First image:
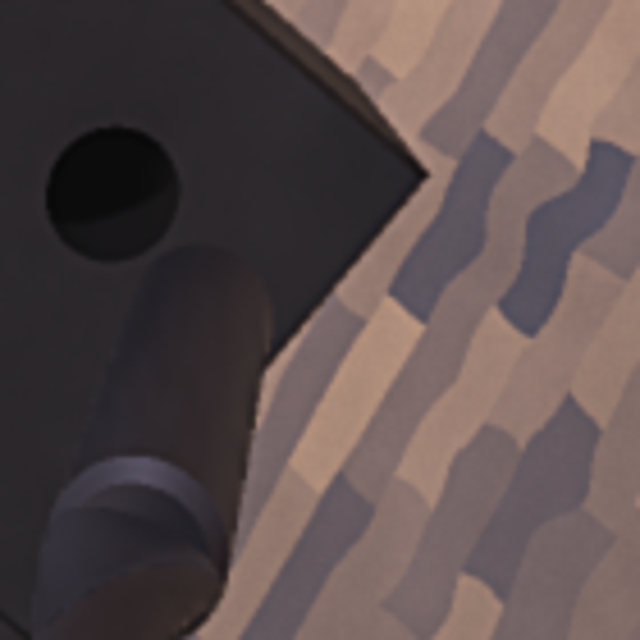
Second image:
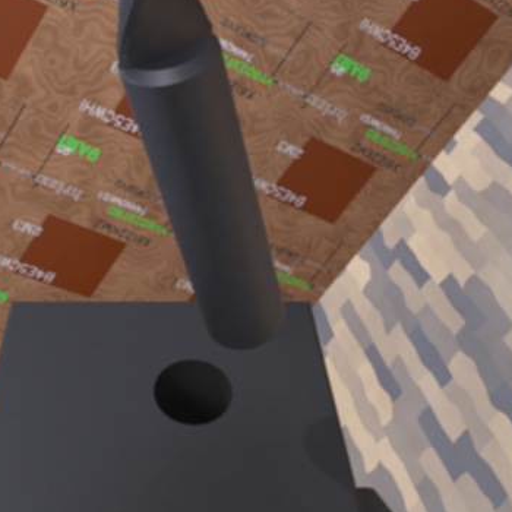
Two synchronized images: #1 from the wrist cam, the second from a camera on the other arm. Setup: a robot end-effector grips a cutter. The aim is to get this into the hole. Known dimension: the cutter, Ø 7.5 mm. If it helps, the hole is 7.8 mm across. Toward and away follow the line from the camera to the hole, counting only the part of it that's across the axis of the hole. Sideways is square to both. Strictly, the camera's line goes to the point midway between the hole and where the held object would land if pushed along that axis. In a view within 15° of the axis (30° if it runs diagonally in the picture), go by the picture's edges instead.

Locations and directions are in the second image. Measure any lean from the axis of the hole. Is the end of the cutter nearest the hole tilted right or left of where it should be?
right
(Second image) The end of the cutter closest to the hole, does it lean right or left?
It leans right.
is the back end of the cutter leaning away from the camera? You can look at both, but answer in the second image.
no
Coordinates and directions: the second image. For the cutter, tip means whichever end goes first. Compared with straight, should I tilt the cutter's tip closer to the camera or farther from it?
Closer to the camera.
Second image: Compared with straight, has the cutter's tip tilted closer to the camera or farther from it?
Farther from the camera.
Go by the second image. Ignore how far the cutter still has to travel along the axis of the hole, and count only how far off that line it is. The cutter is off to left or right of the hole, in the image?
Right
